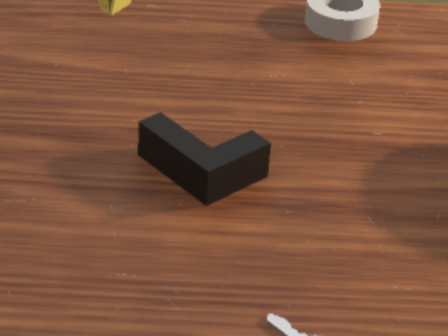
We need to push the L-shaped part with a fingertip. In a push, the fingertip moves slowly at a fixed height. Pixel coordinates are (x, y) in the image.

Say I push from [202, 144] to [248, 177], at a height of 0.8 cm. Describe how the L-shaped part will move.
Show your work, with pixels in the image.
In the image, it goes mostly right.
The center of mass is at [201, 159]. Projected to the push's height, it's at [201, 167].
The push's line passes above the center of mass.
Pushing right, above the center of mass, turns it clockwise.
Answer: It slides, and turns clockwise by about 20° (seen from above).
